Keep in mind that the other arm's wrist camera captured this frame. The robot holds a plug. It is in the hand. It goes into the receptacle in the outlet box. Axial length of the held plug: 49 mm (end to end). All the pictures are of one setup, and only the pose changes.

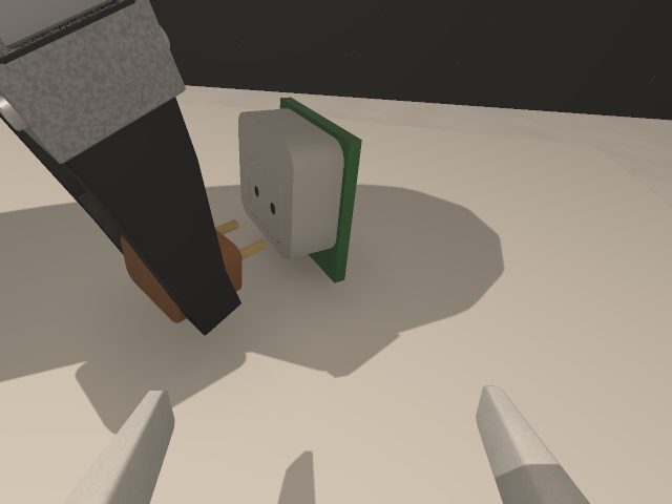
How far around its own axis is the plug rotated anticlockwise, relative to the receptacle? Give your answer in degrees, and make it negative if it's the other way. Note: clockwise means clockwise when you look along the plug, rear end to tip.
-5
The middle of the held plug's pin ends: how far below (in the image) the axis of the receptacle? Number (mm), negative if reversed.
13.9
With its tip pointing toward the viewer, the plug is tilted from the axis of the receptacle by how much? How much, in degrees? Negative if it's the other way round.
-14
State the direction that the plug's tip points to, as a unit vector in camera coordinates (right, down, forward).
[0.67, -0.38, 0.64]

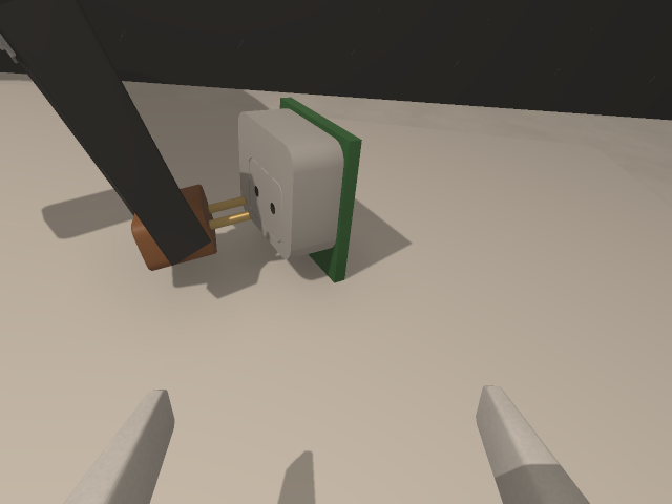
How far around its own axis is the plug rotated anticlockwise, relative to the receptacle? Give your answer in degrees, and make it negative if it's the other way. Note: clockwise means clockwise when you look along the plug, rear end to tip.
8
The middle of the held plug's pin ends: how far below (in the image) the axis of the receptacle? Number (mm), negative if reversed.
2.0
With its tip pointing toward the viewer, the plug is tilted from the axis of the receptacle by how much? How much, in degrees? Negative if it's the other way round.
19
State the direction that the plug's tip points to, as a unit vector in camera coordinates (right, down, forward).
[0.95, -0.27, 0.16]

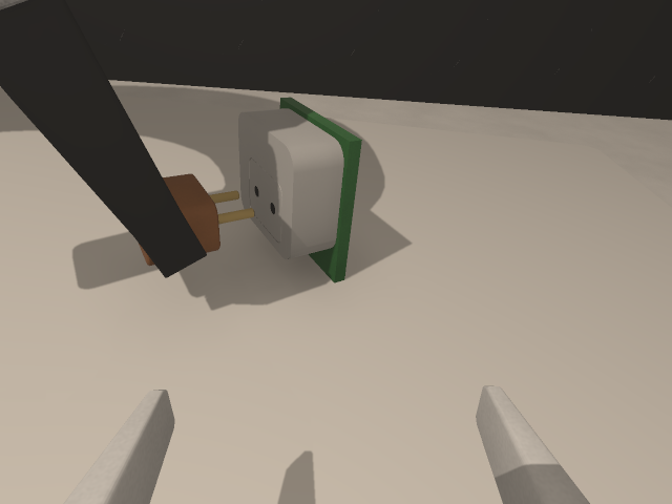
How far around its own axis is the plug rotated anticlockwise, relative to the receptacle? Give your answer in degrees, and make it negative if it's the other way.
0
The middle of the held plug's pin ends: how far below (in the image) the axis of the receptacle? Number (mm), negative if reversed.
0.0
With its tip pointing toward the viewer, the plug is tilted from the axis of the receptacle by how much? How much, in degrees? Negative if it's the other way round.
0
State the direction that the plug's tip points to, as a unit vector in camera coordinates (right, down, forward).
[0.85, -0.23, 0.47]

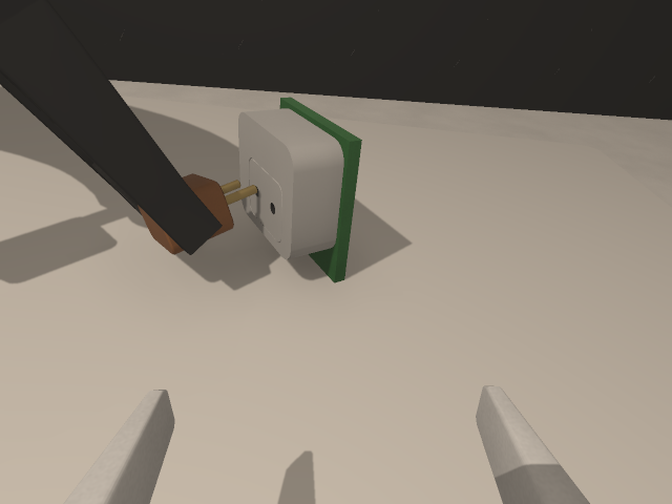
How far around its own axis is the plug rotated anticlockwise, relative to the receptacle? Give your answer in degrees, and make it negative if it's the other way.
15
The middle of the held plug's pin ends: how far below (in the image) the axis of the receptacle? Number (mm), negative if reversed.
-8.1
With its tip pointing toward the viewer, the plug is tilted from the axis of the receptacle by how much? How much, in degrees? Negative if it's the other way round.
-2
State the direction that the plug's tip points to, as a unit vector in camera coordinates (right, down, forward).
[0.78, -0.43, 0.46]

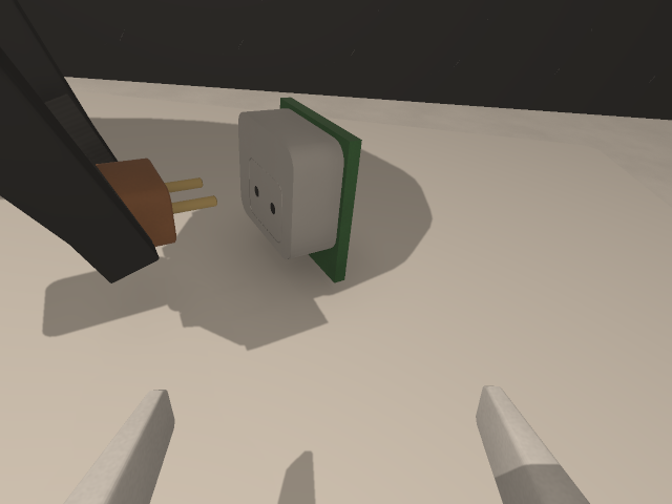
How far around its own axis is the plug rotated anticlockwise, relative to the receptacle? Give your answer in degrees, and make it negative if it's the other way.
1
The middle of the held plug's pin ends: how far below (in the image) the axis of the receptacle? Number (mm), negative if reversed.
-8.0
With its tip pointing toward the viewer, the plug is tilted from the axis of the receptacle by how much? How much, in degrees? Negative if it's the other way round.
0
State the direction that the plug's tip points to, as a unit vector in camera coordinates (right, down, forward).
[0.85, -0.23, 0.48]

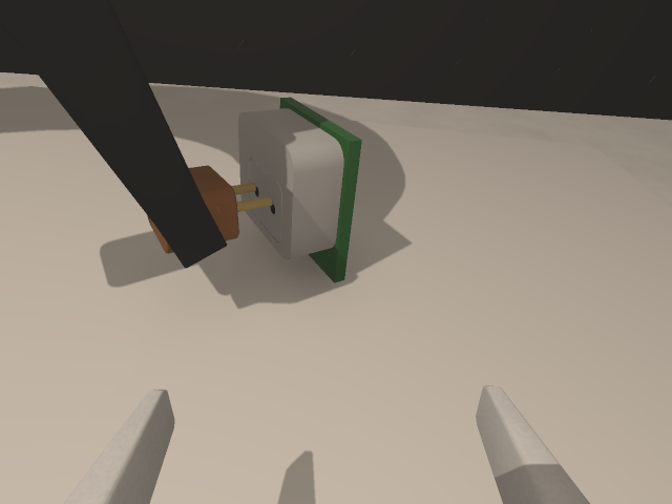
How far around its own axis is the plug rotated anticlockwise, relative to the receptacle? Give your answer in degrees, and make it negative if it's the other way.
5
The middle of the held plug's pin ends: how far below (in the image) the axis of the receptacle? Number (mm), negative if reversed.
-3.0
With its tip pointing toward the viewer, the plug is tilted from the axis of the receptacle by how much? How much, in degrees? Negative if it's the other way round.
0
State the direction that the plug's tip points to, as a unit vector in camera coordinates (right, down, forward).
[0.85, -0.23, 0.47]
